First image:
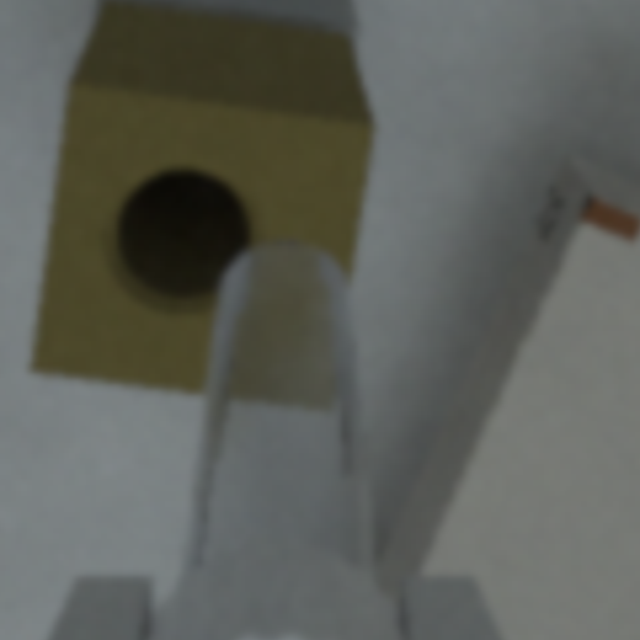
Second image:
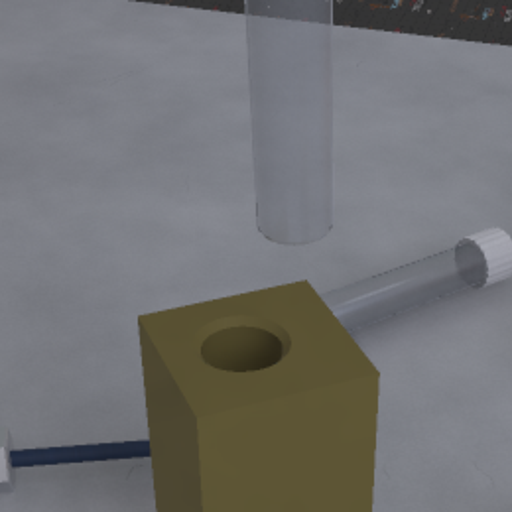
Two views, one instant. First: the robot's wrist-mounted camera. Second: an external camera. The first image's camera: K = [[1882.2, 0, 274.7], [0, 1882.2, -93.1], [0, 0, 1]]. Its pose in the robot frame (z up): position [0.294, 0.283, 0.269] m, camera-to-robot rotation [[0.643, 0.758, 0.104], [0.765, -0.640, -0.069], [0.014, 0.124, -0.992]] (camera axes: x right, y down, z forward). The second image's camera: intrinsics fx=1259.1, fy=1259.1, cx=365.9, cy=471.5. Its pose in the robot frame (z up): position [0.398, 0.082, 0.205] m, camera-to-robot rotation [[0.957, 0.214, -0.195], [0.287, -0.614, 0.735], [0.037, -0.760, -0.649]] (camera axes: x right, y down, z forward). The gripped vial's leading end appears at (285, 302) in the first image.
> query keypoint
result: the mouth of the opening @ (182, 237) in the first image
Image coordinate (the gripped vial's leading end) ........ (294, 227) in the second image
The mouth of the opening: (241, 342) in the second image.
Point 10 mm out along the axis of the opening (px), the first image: (179, 268)
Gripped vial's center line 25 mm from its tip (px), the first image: (282, 409)
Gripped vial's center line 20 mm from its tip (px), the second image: (291, 108)
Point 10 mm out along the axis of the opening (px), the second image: (240, 291)
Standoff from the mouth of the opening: 18.9 mm
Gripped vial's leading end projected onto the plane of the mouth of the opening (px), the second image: (294, 326)
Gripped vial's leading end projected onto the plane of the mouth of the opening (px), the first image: (281, 240)

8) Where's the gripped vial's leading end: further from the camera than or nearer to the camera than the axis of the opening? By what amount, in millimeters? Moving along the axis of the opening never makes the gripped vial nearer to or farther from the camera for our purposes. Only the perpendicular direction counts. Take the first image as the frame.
0.1 mm further

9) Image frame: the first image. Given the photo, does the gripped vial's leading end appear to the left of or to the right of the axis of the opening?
Right

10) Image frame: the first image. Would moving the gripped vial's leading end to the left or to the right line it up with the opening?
Left

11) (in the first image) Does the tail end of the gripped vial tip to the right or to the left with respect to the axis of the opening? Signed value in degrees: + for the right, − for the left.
-1.6
